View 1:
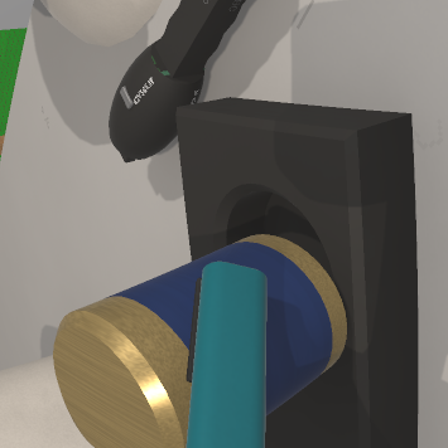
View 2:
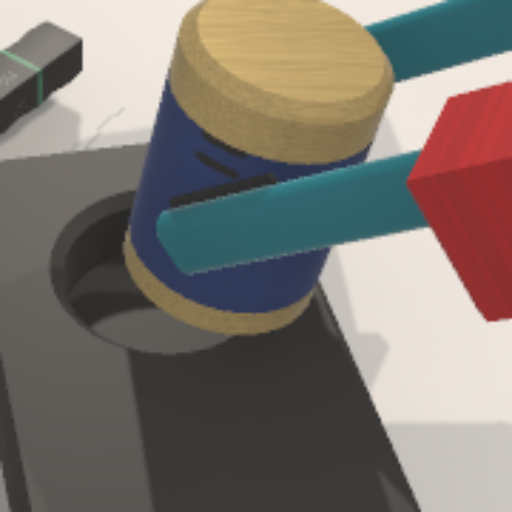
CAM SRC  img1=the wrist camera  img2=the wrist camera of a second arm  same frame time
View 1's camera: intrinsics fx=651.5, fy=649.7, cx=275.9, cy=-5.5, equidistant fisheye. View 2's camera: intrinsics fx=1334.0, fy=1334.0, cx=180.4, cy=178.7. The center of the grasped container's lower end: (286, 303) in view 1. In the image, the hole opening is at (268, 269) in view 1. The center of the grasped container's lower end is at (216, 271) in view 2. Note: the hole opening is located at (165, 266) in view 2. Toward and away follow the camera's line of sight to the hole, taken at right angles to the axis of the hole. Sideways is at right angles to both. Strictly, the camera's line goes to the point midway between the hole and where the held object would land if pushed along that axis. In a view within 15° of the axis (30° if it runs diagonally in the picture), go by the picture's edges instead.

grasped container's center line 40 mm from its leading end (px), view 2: (284, 62)
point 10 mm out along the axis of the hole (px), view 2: (168, 220)
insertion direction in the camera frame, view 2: [-0.06, 0.74, 0.68]
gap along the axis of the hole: 2.2 mm
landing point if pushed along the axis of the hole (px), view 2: (215, 280)
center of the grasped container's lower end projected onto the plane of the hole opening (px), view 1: (294, 299)
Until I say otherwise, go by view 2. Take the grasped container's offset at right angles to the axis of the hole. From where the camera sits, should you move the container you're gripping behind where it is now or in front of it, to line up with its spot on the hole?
Behind
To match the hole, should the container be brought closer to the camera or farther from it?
Farther
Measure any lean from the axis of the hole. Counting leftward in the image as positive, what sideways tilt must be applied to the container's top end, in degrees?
9°
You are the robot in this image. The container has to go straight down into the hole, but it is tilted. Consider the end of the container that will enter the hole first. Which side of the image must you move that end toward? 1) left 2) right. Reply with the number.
2
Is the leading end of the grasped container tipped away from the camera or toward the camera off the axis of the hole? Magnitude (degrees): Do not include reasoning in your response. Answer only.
toward, 3 deg
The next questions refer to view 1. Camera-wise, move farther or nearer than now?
Farther
